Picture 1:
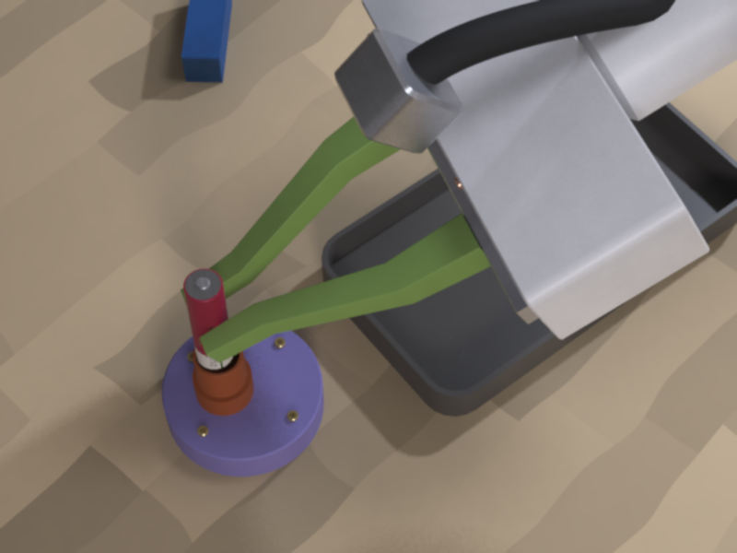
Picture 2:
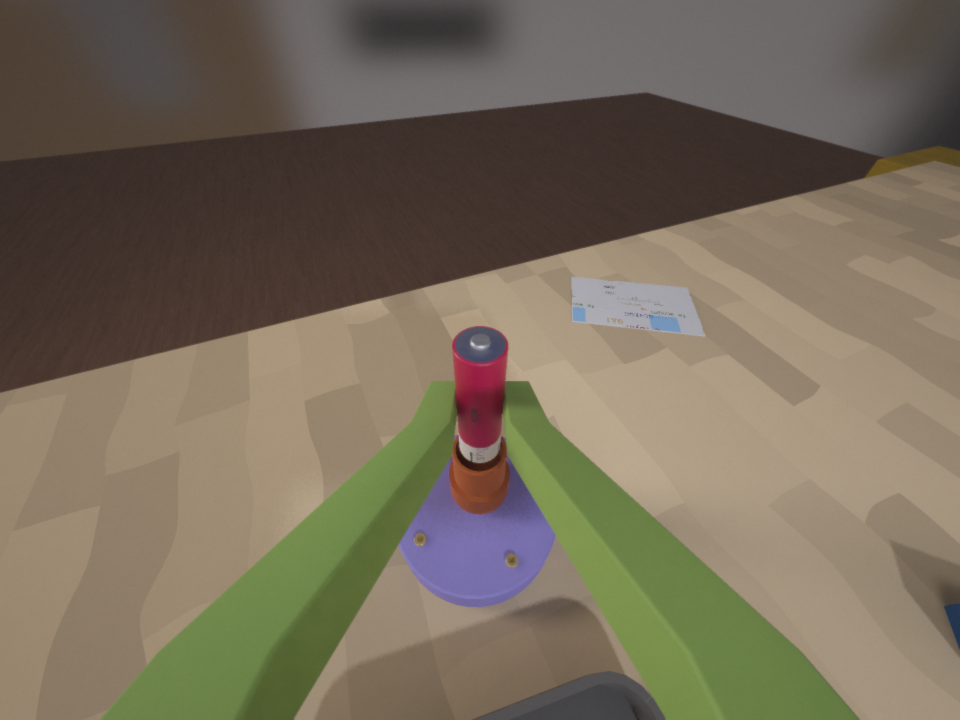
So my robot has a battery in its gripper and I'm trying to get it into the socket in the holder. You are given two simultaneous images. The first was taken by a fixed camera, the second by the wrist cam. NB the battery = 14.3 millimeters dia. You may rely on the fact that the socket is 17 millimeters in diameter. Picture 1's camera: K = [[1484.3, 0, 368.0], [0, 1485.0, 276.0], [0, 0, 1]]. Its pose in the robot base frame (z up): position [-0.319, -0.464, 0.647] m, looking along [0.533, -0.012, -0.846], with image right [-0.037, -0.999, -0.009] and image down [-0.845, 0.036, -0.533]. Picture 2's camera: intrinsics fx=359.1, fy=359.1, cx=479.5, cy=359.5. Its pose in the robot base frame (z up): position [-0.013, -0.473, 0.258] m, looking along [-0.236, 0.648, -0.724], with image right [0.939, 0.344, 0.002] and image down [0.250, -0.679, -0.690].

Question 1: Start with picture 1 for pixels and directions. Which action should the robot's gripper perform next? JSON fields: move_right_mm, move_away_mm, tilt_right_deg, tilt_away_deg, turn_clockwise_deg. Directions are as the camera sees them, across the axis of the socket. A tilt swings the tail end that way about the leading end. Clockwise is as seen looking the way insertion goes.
{"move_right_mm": 1.0, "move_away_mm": 0.1, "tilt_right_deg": -1, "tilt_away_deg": 0, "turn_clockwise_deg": 0}
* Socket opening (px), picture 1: (217, 354)
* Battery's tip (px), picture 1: (215, 353)
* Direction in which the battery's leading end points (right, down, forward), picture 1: [0.00, 0.54, 0.84]
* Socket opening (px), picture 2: (479, 448)
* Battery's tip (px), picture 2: (479, 444)
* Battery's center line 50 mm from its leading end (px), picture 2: (480, 343)
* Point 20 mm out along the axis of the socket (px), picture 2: (479, 416)
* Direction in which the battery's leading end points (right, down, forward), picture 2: [0.00, 0.68, 0.73]
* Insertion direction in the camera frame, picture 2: [0.00, 0.69, 0.72]
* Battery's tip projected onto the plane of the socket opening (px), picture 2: (479, 446)
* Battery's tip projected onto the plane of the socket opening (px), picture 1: (215, 355)
